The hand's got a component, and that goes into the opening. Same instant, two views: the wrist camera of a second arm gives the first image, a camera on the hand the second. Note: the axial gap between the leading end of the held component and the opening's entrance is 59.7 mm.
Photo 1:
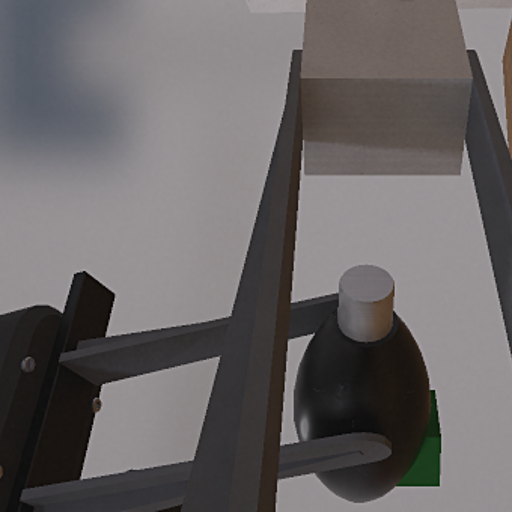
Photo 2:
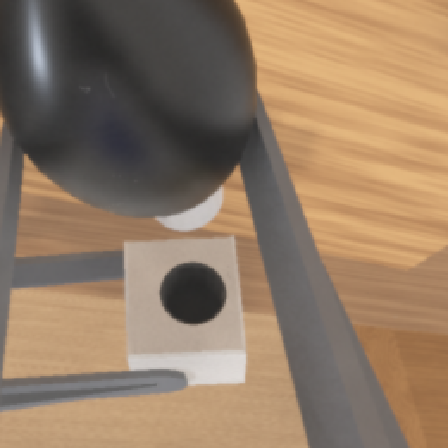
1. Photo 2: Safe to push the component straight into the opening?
No. Swing the component's back end 11° right, pivoting on its leading end. Shift the component 2.0 mm farther from the camera. Then push it straight in.
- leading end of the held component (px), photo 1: (367, 282)
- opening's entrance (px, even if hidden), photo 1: (379, 122)
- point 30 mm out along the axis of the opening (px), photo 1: (376, 209)
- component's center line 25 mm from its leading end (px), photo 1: (364, 347)
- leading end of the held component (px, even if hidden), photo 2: (186, 197)
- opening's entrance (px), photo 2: (192, 292)
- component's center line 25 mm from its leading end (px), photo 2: (158, 141)
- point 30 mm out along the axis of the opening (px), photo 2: (190, 246)
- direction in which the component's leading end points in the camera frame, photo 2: [0.30, 0.51, 0.81]
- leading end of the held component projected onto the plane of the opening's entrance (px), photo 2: (193, 300)
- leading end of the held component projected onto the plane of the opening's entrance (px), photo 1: (371, 122)
